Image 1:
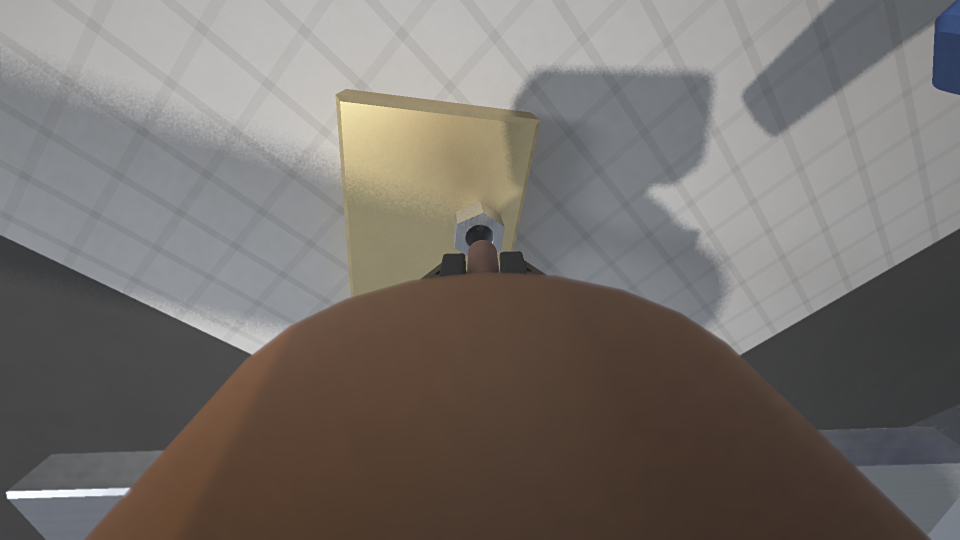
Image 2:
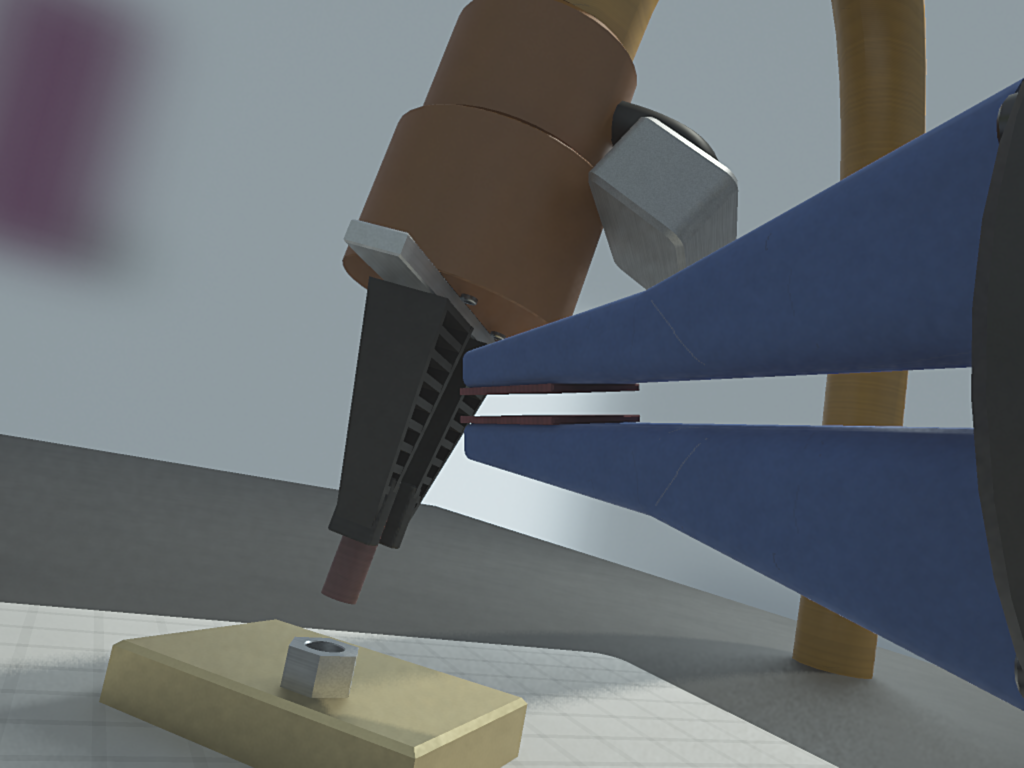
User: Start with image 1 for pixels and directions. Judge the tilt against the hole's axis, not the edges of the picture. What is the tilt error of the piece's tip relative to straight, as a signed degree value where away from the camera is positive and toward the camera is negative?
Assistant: +8°
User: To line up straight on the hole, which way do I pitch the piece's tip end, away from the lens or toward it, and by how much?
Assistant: Toward the lens, 8°
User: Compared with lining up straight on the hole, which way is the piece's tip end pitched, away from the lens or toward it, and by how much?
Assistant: Away from the lens, 8°
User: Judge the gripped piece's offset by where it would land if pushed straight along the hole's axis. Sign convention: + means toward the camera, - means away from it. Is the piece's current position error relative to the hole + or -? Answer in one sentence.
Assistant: The error is +.
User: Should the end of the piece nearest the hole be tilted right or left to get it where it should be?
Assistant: left
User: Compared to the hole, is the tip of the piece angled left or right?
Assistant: Right.
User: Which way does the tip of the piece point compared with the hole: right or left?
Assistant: Right
